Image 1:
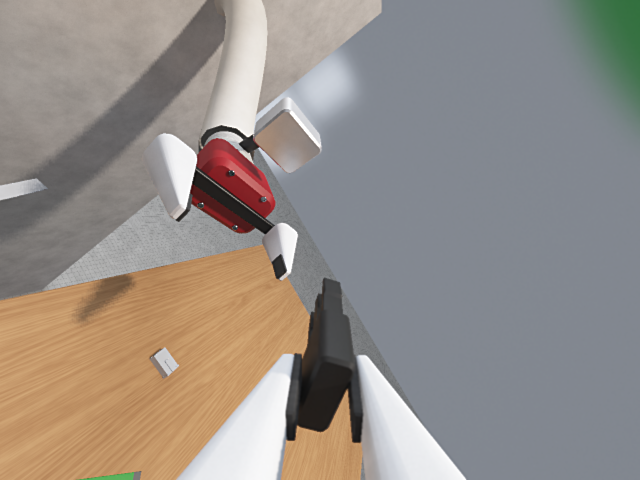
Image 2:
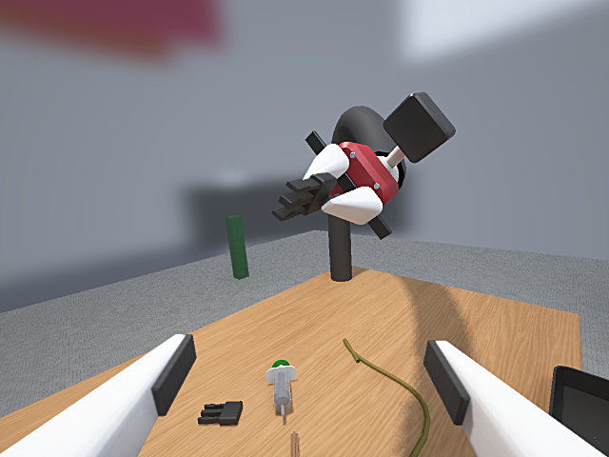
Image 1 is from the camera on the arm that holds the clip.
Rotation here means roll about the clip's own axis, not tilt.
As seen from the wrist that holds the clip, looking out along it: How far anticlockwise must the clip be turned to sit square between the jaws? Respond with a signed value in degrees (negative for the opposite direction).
+18
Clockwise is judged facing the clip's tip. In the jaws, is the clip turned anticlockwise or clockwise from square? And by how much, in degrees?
Anticlockwise, 18°
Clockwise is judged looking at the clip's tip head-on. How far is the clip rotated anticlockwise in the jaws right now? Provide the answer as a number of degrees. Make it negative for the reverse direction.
+18
